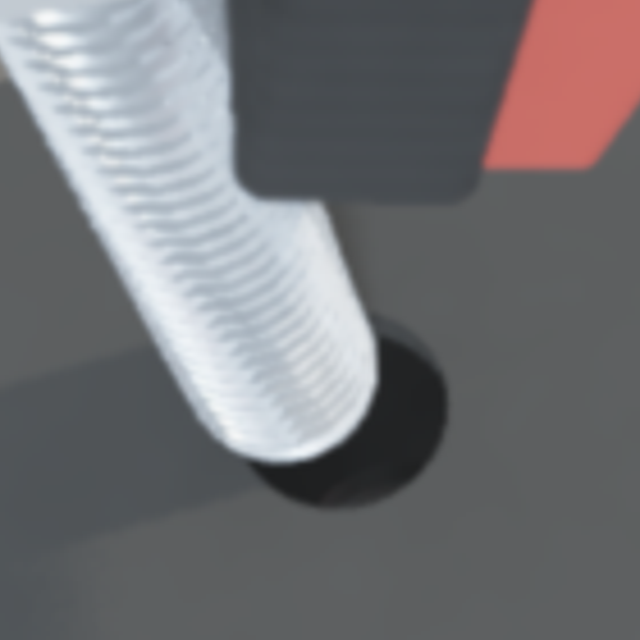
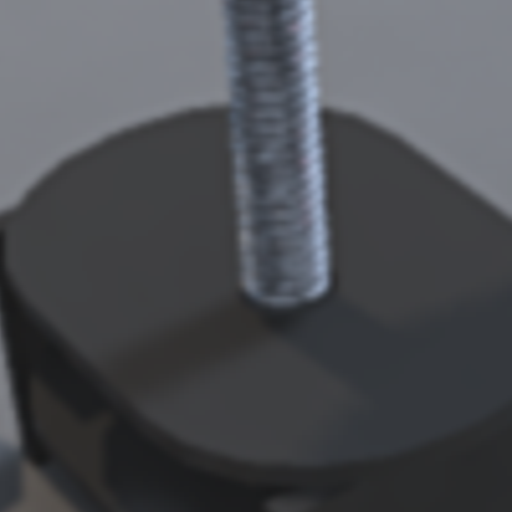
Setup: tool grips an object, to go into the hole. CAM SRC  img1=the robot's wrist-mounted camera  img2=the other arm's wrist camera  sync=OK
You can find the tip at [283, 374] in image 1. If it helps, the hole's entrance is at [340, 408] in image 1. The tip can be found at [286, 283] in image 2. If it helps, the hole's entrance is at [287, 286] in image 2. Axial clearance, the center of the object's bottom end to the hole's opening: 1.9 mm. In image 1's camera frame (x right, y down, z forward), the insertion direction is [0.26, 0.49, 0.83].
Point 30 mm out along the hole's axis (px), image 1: [203, 57]
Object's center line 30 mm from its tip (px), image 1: [137, 57]
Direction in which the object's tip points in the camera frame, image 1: [0.25, 0.44, 0.86]
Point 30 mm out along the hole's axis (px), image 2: [251, 4]
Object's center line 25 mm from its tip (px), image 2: [269, 42]
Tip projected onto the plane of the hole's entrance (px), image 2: [288, 300]
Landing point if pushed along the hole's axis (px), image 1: [291, 392]

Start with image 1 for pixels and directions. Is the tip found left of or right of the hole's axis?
Left

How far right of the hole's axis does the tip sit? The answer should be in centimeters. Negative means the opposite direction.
-0.17

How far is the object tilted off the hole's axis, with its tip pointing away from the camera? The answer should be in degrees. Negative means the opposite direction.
3

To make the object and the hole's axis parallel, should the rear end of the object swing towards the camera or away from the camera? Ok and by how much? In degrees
Away, 3 degrees

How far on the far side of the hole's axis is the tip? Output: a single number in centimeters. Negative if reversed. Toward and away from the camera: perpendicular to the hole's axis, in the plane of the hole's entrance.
0.15

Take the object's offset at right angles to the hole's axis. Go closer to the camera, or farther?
Closer.

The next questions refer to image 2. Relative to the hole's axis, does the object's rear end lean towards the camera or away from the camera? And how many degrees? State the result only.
Away, 1 degree
